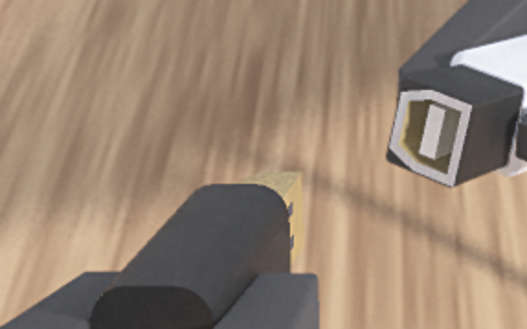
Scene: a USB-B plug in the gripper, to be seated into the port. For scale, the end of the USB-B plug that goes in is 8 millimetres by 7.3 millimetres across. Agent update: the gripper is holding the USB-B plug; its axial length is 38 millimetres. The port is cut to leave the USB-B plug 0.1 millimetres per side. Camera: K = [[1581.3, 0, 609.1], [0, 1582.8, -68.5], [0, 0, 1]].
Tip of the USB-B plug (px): (269, 207)
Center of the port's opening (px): (428, 132)
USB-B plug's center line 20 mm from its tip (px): (216, 278)
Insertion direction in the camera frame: [0.42, -0.06, 0.90]
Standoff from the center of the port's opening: 29.9 mm
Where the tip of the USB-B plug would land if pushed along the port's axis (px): (419, 154)
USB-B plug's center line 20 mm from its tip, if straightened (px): (138, 254)

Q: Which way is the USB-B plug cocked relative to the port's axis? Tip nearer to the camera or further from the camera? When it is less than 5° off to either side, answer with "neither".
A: Further

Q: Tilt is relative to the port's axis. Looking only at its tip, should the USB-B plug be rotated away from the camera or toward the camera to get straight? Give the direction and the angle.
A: Toward the camera, 20°

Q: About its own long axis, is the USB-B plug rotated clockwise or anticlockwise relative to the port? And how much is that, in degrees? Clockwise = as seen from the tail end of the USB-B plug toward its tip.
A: 14° anticlockwise

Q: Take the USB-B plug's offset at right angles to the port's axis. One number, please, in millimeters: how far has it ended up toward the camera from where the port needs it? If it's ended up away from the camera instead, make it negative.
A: -2.2 mm

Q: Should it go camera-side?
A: Yes.

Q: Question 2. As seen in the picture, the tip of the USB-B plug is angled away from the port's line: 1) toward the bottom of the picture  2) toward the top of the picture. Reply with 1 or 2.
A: 2

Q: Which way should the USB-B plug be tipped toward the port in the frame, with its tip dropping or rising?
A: dropping

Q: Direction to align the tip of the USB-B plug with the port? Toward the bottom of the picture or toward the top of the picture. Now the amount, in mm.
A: 2.1 mm up

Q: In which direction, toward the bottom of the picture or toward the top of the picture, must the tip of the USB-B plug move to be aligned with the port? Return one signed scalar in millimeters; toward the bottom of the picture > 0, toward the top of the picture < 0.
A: -2.1
